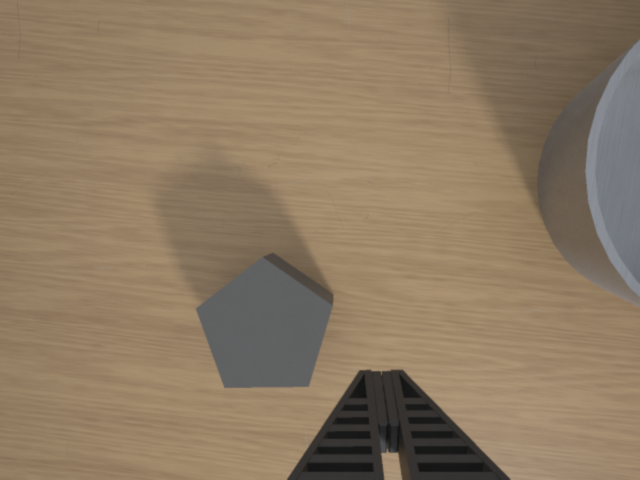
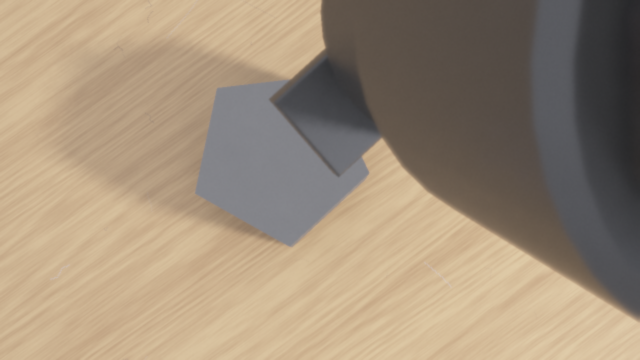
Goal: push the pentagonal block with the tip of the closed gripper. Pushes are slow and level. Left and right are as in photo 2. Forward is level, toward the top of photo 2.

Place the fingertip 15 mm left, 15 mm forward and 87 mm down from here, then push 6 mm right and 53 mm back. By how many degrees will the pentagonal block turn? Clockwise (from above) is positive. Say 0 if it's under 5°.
50
